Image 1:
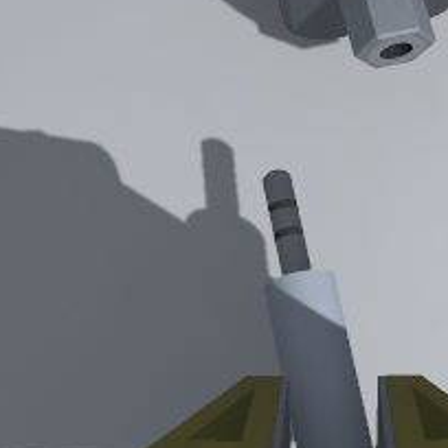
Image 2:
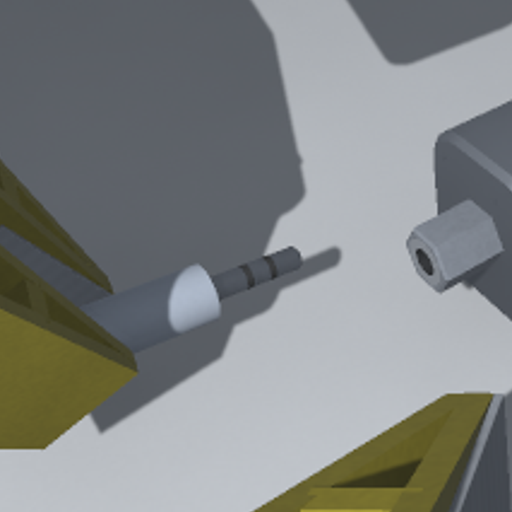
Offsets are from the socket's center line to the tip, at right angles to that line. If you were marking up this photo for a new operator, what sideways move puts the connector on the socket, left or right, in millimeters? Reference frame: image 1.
Right, 17.9 mm
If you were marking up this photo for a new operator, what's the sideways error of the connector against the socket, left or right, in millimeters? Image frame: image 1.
Left, 17.9 mm
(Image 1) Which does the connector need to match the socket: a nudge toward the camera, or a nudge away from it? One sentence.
It needs a nudge toward the camera.
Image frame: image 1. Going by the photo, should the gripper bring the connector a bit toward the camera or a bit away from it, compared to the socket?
A bit toward the camera, 3.4 mm.
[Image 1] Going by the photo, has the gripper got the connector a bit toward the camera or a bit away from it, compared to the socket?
A bit away from the camera, 3.4 mm.
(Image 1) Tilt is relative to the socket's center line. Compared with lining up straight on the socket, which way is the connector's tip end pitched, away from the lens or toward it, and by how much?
Away from the lens, 7°
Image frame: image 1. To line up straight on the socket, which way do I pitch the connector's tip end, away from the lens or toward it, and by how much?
Toward the lens, 7°
